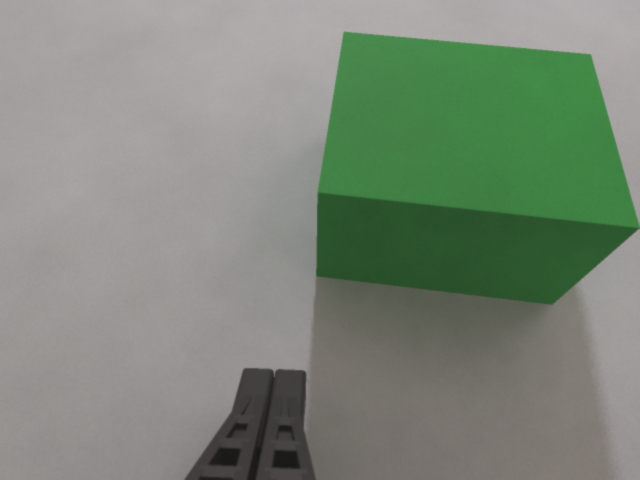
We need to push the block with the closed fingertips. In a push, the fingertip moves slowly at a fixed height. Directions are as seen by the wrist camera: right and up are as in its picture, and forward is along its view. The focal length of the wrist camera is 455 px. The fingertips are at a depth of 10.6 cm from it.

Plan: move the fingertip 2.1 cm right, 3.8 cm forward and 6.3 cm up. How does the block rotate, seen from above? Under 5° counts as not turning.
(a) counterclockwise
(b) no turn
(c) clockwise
c

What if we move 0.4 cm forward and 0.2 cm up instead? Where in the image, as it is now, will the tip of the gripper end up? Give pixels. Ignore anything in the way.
(276, 370)

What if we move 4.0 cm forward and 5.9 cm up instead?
(287, 160)

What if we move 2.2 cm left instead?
(180, 384)
